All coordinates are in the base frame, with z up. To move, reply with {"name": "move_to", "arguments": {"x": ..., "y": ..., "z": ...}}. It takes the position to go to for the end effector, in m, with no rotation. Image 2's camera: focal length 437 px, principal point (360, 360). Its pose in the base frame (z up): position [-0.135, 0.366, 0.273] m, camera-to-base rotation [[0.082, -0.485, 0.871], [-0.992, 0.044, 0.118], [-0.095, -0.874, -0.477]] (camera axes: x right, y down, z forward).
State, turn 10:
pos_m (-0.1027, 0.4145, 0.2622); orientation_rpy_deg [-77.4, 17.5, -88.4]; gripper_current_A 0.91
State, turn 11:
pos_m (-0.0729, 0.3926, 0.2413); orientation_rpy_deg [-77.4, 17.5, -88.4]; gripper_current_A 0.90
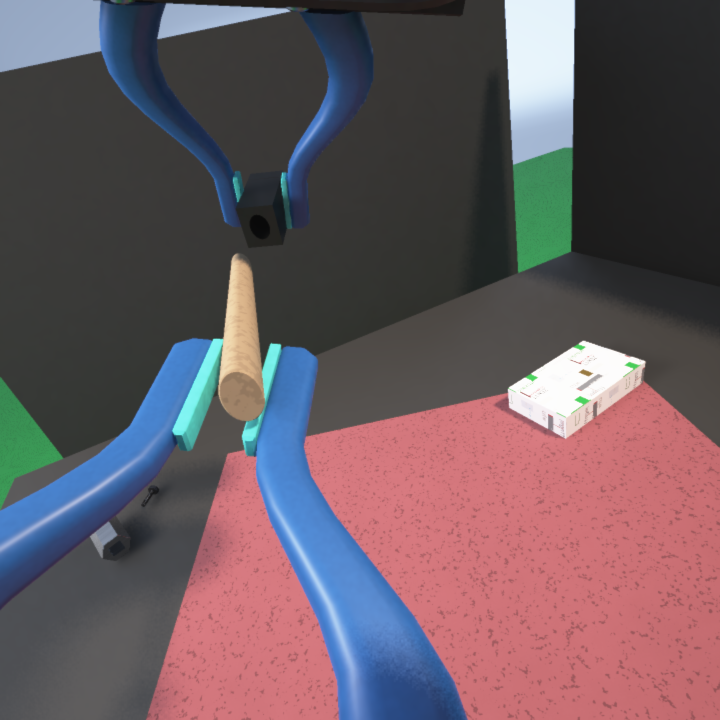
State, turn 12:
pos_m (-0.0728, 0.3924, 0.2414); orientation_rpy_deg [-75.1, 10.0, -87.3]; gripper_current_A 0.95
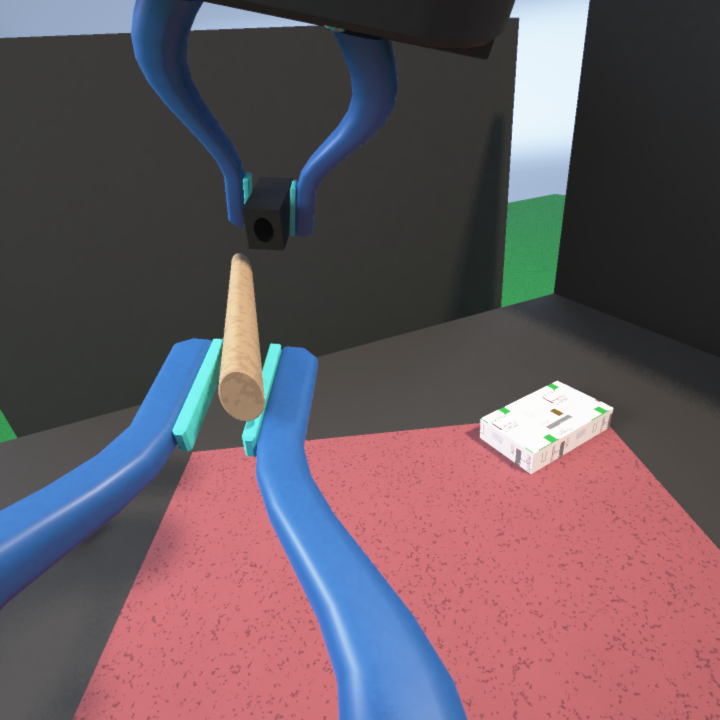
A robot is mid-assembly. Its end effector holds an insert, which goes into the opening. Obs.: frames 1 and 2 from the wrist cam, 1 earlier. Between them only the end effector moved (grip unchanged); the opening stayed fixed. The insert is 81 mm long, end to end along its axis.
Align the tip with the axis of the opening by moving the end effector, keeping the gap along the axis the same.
{"name": "move_to", "arguments": {"x": -0.0729, "y": 0.3902, "z": 0.2419}}
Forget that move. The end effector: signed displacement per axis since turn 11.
(0.0001, -0.0002, 0.0001)
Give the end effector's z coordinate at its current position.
0.2414 m
